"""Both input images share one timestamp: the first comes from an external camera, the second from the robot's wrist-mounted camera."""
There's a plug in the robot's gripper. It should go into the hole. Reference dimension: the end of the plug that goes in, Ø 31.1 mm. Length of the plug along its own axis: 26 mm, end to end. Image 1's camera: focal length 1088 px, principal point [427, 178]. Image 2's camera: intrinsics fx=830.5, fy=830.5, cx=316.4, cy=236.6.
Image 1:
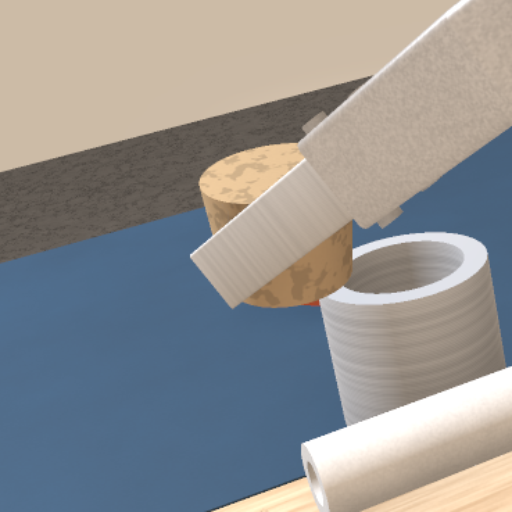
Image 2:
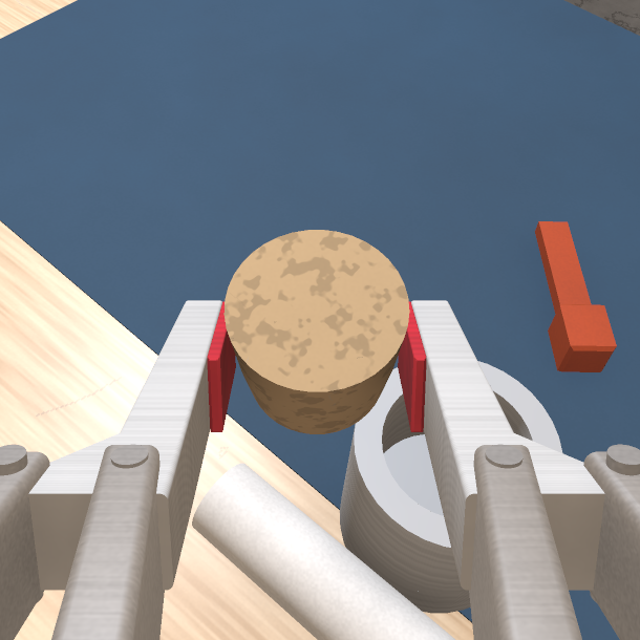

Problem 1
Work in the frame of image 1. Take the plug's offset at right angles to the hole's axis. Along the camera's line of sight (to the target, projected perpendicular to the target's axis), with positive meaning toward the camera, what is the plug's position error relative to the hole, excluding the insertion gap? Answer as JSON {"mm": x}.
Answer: {"mm": 18.1}

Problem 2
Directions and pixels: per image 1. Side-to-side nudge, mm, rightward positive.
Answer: 26.1 mm

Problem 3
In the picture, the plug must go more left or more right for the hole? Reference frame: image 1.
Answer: More right

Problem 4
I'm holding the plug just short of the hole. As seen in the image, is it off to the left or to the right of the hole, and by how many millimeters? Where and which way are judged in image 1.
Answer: To the left, 26.1 mm

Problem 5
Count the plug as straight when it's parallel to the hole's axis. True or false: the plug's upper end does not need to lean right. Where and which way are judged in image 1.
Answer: true

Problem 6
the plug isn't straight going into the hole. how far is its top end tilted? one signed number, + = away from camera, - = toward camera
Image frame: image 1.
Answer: -6°

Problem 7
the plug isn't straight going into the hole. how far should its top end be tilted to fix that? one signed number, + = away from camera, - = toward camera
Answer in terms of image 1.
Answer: +6°

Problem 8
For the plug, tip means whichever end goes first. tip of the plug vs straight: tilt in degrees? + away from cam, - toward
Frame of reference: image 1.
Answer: +6°
